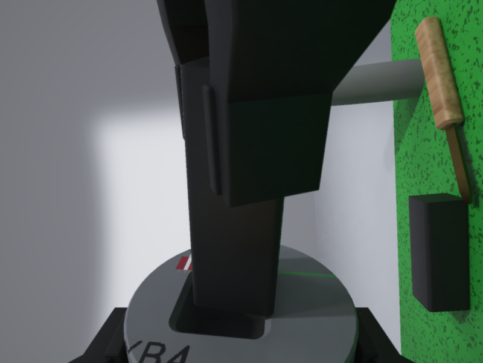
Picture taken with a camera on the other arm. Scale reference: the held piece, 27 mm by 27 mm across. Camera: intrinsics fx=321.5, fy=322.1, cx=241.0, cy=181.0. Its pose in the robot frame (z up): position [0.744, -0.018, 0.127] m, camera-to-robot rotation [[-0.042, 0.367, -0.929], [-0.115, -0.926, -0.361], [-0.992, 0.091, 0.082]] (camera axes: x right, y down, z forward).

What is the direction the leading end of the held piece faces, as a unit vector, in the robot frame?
[-0.07, -0.99, 0.14]
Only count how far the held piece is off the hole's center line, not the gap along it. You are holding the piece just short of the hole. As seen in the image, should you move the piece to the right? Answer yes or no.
No
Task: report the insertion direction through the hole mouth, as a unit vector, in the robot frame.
[0.00, -0.99, 0.11]
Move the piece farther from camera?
No
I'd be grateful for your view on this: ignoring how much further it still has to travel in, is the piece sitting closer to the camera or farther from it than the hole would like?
farther
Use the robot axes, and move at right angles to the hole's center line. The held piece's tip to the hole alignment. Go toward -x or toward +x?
+x
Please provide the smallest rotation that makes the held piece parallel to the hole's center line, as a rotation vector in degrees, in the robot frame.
[2, 0, 4]
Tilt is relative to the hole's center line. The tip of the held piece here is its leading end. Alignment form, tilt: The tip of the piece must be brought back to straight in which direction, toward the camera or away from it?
The tip must be brought back 4° toward the camera.
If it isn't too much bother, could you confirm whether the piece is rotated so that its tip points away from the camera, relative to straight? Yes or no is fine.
Yes
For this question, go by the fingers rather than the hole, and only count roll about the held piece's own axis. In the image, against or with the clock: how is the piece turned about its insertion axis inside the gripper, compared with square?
with the clock
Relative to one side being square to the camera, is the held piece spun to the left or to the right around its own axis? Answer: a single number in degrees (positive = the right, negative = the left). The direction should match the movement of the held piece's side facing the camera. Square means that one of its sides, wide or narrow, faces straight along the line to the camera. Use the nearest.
-9
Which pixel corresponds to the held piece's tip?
(239, 282)
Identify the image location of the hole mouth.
(225, 298)
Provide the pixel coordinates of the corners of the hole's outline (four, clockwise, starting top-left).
(195, 270), (268, 275), (263, 335), (172, 326)
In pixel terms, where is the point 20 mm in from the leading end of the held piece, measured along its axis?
(240, 236)
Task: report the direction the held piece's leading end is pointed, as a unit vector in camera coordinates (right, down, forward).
[-0.02, 0.90, 0.43]
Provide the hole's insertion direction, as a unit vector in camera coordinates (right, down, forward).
[0.01, 0.93, 0.37]
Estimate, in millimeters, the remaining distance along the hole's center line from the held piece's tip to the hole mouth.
2 mm
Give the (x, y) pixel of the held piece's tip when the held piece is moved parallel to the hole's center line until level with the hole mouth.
(239, 287)
